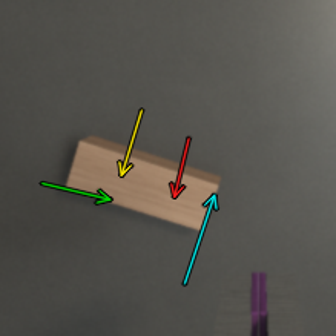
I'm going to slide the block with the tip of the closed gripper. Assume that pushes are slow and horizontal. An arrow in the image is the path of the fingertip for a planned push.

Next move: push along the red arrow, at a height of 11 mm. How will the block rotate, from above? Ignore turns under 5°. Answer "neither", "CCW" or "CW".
CW
